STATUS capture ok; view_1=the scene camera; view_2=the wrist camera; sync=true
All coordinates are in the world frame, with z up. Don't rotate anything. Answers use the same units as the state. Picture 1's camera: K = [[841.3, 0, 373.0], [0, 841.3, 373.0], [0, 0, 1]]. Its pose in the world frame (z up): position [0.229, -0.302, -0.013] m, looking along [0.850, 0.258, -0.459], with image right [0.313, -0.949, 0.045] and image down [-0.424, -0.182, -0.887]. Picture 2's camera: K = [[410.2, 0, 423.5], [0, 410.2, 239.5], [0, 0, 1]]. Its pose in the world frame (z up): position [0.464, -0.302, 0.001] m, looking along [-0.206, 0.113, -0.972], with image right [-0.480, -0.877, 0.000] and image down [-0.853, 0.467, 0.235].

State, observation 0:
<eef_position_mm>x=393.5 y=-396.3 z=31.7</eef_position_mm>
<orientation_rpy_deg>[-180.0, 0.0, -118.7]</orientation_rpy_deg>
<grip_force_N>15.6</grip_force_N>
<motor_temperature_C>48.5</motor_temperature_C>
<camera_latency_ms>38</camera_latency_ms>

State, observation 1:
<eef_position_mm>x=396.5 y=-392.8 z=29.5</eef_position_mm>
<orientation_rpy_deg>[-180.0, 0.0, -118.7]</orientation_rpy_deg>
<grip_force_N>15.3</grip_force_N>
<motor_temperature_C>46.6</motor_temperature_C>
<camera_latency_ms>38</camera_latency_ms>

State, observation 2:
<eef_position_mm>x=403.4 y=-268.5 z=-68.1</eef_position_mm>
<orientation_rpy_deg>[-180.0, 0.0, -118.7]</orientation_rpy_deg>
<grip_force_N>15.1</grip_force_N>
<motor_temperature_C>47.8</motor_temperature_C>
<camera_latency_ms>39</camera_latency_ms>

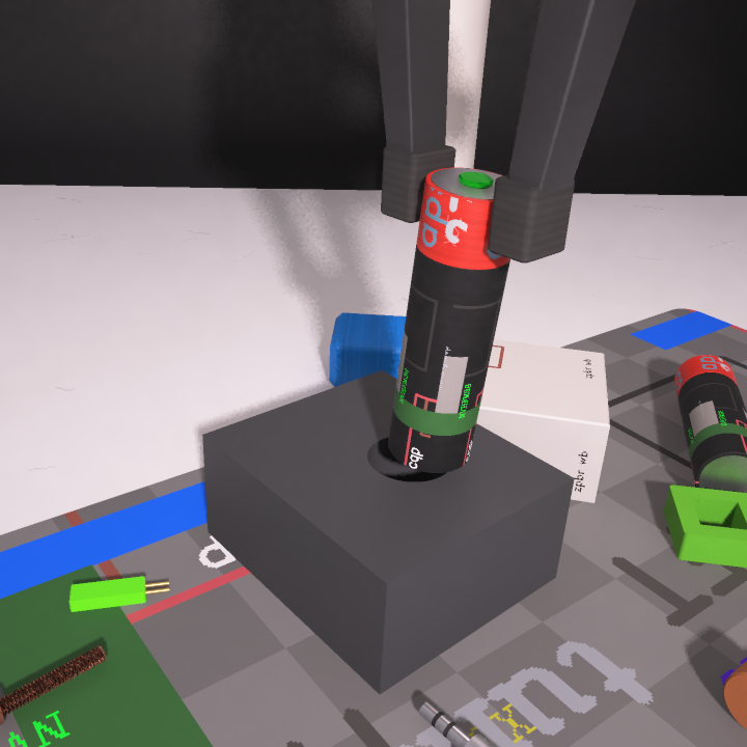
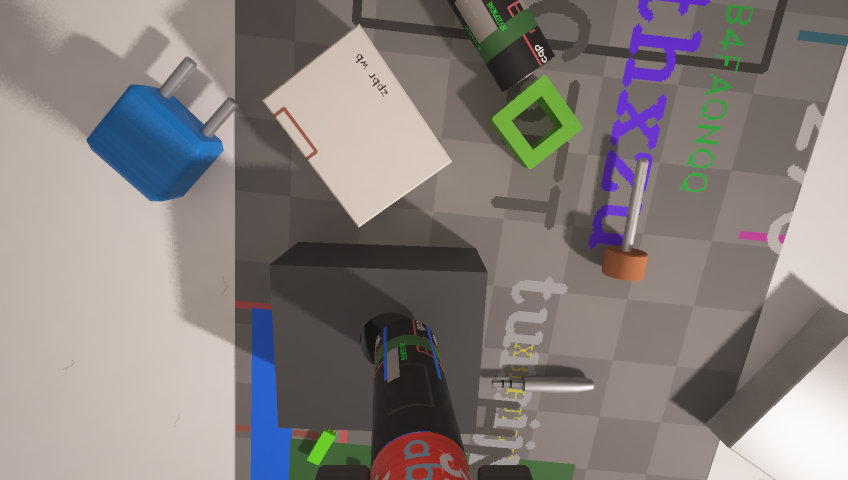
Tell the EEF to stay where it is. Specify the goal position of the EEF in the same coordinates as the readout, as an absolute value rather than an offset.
x=403.4 y=-268.5 z=-68.1
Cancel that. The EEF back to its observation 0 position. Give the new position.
x=393.5 y=-396.3 z=31.7
